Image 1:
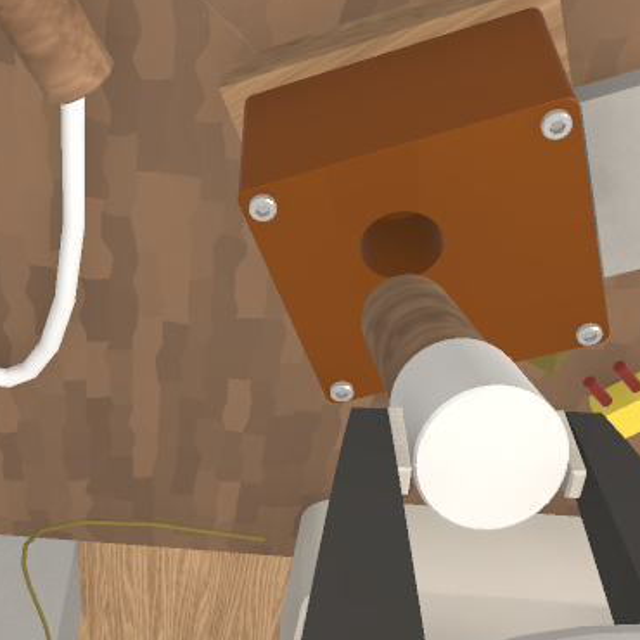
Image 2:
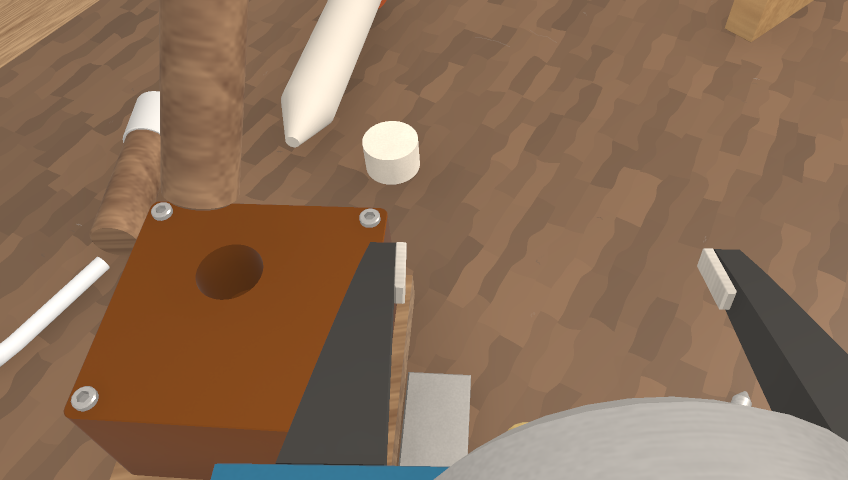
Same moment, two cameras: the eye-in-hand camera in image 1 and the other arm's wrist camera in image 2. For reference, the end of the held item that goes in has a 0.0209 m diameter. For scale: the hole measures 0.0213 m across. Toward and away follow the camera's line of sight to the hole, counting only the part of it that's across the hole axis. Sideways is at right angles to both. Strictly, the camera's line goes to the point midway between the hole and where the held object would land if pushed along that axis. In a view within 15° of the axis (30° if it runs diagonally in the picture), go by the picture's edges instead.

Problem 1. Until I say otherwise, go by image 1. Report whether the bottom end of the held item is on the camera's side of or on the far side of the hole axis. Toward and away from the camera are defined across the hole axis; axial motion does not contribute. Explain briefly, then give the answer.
Image 1: leading end at x=406, y=318, hole at x=401, y=246
Image 2: leading end at x=200, y=194, hole at x=229, y=271
Let g be the gap along the axis, d the offset away from image 1's camera, and s the offset to the right in image 1
s ≈ -1.0 mm
In image 1 it looks 16.3 mm out along the axis: 0.61 g + 0.79 d = 16.3
In image 2 it looks 22.8 mm out along the axis: 0.64 g - 0.57 d - 0.52 s = 22.8
Solving: g = 31.5 mm, d = -3.7 mm
Answer: Camera's side
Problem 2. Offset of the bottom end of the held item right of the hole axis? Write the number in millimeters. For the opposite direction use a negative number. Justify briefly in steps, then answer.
Leading end at x=406, y=318, hole at x=401, y=246
Gap along the axis ≈ 31.7 mm
Pushed straight in, it lands at x=396, y=234
Its miss has a component of 3.8 px left
Scale that way ≈ 3.99 px/mm
Offset = 3.8 / 3.99 = 1.0 mm
Answer: -1.0
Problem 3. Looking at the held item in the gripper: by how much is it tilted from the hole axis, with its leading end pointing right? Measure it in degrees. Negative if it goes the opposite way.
-7
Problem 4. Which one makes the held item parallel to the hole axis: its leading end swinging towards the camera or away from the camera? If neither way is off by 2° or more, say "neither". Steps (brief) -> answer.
If it were straight, the held item would be seen about 42° from end-on
It's seen about 17° from end-on
Its tail end leans 42 - 17 = 25° towards the camera, so its leading end points away from the camera
Answer: Towards
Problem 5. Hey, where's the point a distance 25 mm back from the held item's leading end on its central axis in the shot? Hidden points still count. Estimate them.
x=424, y=349
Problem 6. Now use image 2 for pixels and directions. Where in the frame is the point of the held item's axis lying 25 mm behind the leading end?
x=202, y=110
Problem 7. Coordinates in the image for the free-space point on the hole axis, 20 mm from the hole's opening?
x=210, y=231
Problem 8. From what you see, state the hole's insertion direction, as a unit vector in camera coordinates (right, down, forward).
[0.05, 0.61, 0.79]
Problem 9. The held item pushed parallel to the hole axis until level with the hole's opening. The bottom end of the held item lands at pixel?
x=231, y=261
